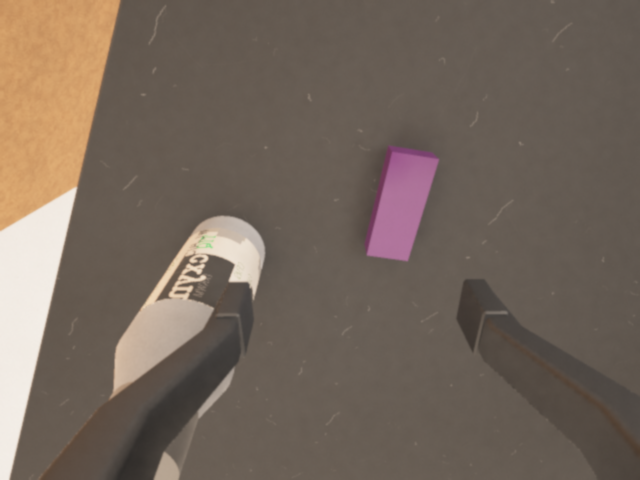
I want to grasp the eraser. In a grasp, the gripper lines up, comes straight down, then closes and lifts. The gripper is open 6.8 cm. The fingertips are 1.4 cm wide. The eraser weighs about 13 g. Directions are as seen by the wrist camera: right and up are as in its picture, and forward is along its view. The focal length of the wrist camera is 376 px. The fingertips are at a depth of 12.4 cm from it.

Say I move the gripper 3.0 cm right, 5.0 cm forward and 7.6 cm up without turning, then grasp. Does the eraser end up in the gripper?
No
